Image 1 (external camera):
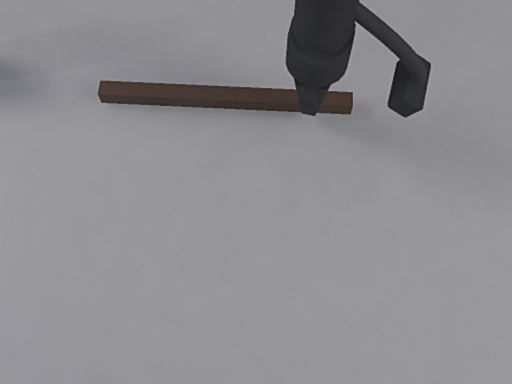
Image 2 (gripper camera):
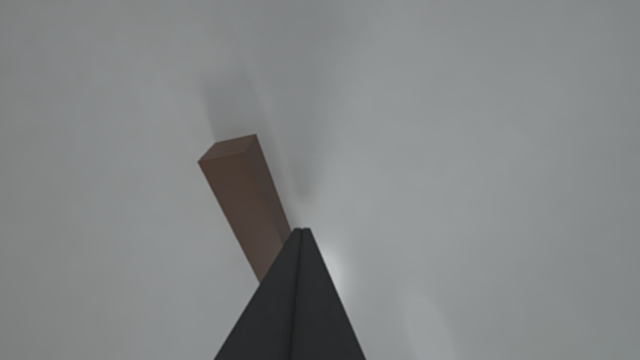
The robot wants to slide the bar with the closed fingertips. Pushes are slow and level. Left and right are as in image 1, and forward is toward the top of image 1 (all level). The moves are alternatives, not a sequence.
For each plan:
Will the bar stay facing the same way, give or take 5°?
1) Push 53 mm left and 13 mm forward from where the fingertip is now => Yes
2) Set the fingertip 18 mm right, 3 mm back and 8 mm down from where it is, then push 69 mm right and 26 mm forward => Yes
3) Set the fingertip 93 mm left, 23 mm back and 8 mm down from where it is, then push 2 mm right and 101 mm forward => No
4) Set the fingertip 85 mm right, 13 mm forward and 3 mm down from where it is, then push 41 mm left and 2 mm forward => Yes
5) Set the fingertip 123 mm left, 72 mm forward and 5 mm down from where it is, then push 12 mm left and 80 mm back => No
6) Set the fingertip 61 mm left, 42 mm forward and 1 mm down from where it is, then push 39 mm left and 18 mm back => Yes
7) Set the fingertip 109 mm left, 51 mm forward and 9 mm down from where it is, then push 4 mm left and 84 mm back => No
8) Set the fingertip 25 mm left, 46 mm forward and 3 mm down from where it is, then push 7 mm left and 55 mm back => No
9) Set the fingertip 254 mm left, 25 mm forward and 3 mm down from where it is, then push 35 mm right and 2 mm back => Yes
